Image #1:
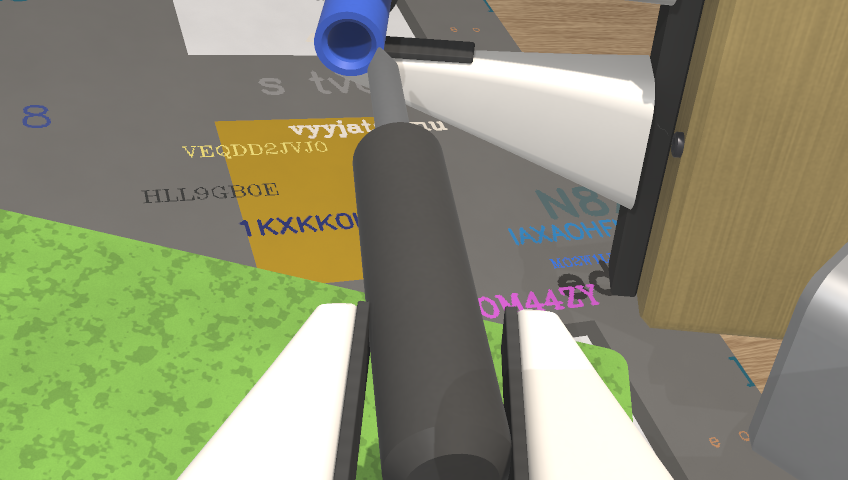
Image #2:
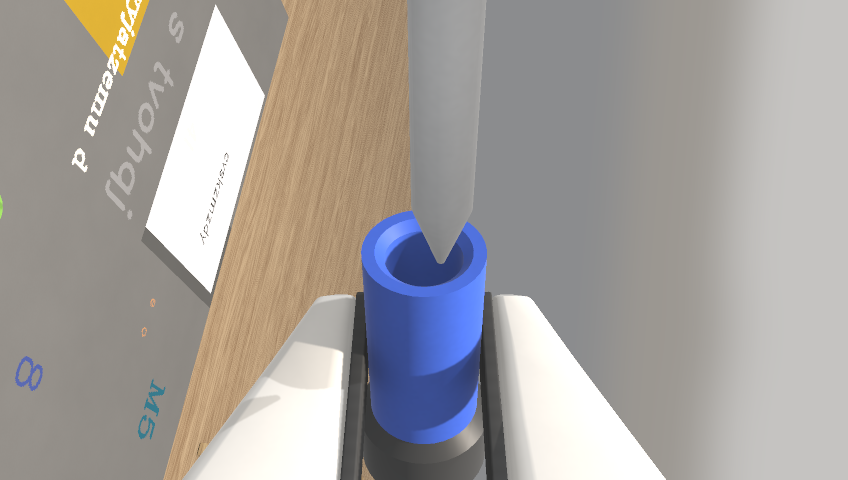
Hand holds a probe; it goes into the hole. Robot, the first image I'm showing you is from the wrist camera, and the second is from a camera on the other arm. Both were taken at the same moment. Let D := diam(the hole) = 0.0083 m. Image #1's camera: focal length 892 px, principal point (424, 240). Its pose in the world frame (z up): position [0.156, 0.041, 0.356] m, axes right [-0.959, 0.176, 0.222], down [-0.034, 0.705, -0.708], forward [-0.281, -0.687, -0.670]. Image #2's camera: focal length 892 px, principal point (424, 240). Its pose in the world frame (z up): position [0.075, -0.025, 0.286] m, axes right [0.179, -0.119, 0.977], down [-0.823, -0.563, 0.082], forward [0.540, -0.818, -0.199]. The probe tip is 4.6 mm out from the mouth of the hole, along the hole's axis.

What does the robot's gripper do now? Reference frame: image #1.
Tilt the probe's back end 8° left, pivoting on its leading end. Move the probe 5.6 mm left and 2.7 mm away from the camera. Then push it straight in.

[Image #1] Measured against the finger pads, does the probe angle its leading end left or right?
left
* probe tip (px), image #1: (379, 49)
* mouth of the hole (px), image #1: (349, 44)
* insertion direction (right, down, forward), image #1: [0.03, -0.62, 0.78]
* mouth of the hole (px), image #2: (424, 251)
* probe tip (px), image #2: (440, 260)
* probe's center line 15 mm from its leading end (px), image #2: (443, 150)
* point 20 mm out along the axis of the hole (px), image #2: (424, 87)
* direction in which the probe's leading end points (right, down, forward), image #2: [0.00, 0.62, 0.78]
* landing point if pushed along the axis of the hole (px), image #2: (440, 293)
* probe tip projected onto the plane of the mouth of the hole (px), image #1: (381, 38)

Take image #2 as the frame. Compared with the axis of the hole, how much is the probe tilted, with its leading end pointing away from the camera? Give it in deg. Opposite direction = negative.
9

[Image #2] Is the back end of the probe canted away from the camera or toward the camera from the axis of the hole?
toward
